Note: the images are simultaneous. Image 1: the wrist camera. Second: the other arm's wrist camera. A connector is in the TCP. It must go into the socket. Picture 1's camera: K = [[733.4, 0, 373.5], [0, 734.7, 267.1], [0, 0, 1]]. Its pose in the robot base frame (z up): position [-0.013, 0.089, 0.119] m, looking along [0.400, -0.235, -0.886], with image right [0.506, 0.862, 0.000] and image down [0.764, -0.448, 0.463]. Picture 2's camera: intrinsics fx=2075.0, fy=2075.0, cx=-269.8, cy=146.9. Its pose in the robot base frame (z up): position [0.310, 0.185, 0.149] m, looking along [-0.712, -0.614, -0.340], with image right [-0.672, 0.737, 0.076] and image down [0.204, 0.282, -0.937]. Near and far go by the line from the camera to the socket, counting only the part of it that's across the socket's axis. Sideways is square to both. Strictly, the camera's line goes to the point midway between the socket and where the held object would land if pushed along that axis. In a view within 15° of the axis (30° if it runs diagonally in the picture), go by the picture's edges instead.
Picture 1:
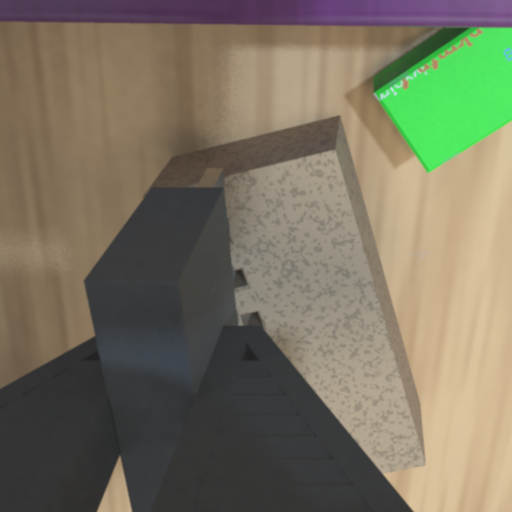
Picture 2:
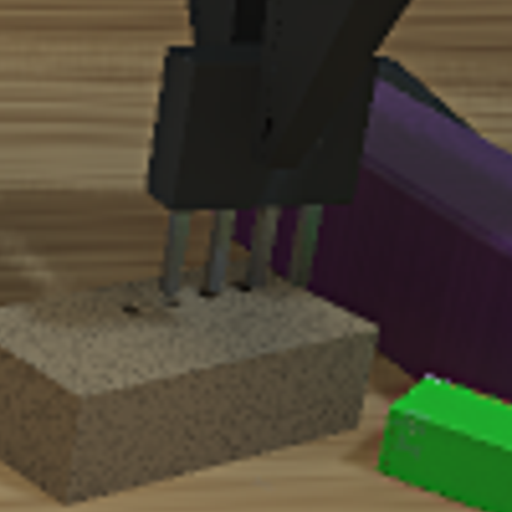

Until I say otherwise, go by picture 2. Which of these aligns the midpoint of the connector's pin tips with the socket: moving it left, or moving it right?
left
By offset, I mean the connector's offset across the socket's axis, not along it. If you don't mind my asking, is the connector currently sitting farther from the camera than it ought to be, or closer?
farther
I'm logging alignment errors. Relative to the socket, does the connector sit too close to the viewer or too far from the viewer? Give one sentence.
It sits too far from the viewer.
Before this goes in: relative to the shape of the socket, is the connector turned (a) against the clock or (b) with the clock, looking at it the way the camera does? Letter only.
b
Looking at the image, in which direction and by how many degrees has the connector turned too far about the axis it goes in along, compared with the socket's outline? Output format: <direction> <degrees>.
clockwise 14
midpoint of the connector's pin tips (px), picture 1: (223, 249)
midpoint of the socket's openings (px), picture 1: (243, 301)
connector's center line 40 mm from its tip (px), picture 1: (155, 417)
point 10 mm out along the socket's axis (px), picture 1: (232, 336)
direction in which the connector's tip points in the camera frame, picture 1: [0.00, -0.46, 0.89]
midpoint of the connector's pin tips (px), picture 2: (233, 287)
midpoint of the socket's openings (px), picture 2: (189, 297)
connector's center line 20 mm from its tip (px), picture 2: (253, 173)
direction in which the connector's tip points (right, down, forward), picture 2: [-0.08, 0.94, 0.34]
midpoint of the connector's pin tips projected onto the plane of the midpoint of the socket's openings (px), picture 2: (233, 288)
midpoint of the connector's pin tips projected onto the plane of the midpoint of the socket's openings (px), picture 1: (224, 249)
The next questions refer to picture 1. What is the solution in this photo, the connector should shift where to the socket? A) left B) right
B
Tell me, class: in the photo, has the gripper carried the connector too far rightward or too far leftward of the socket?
It has carried it too far leftward.
